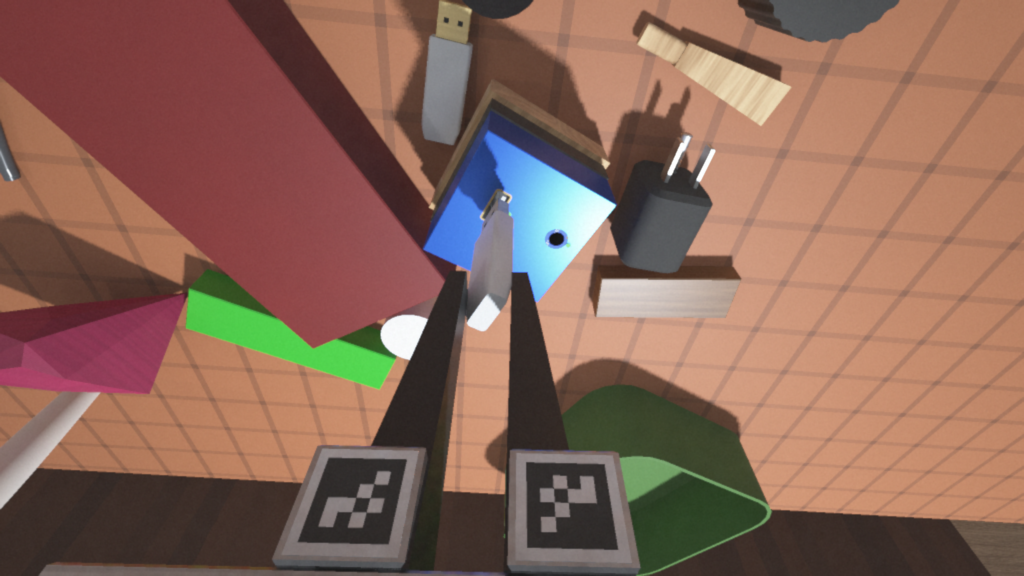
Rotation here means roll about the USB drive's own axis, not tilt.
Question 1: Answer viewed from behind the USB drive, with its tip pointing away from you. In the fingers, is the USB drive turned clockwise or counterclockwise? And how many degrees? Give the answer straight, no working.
clockwise, 29°
